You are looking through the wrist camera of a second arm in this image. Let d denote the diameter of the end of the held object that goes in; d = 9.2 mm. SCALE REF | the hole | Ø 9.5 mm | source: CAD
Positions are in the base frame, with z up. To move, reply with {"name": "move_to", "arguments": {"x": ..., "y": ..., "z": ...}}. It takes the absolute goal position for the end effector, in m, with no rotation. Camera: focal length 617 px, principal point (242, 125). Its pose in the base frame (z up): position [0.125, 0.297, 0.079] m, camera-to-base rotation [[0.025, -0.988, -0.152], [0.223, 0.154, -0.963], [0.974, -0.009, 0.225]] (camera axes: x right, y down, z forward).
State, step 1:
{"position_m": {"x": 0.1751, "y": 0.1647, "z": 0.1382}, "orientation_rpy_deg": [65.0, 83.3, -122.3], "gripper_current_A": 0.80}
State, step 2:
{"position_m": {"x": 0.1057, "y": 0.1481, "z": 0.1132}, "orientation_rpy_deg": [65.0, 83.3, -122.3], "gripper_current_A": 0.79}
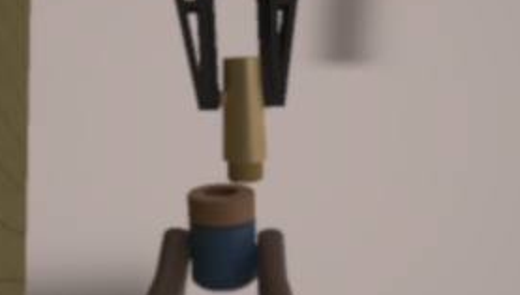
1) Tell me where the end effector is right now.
{"x": 0.1057, "y": 0.1481, "z": 0.1132}

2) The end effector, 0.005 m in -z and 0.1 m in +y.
{"name": "move_to", "arguments": {"x": 0.1057, "y": 0.2481, "z": 0.1082}}

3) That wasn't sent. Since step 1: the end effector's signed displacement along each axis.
{"x": -0.0694, "y": -0.0166, "z": -0.0250}
